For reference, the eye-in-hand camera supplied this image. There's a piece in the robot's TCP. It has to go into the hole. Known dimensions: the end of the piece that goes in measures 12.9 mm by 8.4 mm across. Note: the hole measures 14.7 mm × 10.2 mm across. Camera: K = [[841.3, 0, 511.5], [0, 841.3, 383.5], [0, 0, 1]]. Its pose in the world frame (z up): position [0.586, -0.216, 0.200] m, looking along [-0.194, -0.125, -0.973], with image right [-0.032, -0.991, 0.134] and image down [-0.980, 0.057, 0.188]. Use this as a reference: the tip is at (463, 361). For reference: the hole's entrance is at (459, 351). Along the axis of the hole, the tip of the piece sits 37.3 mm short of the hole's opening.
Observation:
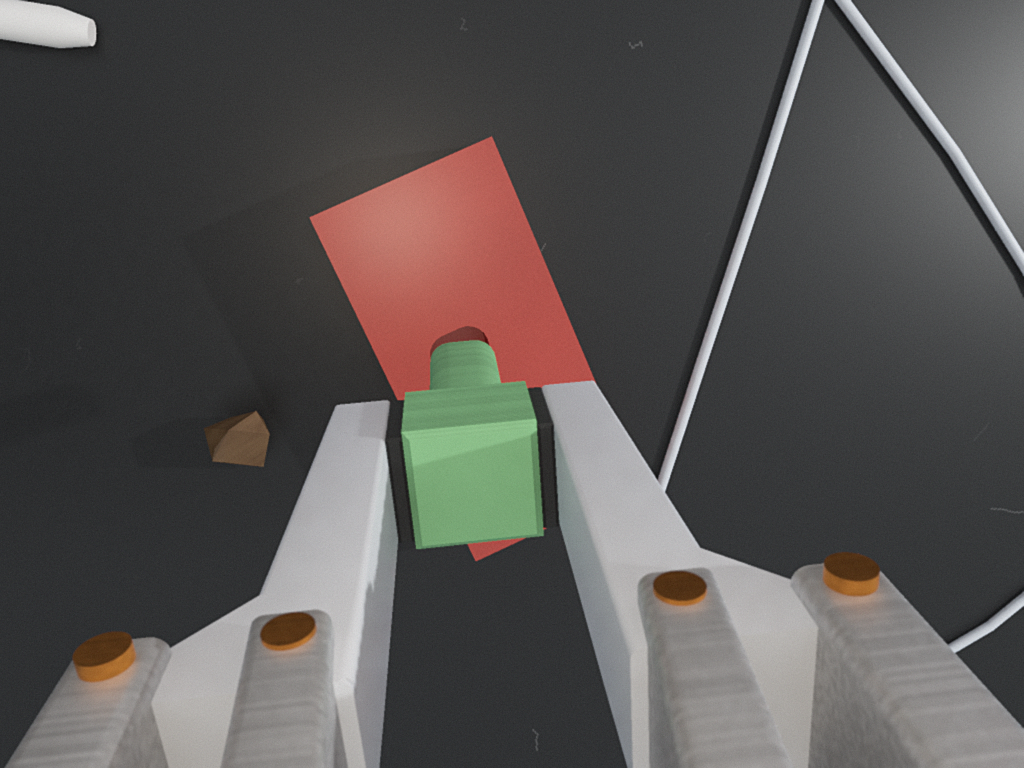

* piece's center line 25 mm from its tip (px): (467, 409)
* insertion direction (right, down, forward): [-0.13, -0.19, 0.97]
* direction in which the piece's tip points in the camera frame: [-0.09, -0.35, 0.93]
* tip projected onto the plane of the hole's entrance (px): (451, 336)
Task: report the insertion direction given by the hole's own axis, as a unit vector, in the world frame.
[0.00, 0.00, -1.00]
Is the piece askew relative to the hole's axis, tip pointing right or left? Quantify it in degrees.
right, 3°
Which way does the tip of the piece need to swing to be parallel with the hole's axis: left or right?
left
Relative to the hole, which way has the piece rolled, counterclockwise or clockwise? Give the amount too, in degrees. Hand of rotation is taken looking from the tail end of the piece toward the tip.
clockwise, 19°
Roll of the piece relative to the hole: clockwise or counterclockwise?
clockwise
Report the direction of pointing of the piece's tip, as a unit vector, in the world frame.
[0.16, -0.05, -0.99]
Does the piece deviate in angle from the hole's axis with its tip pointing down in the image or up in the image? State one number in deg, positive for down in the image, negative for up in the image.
-9
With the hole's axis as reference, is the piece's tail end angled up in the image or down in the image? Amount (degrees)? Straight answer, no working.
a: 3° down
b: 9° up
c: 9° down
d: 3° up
c
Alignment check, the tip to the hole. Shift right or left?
right
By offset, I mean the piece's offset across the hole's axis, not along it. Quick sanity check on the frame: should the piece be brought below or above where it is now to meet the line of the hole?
Below
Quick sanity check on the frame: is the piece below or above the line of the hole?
Above
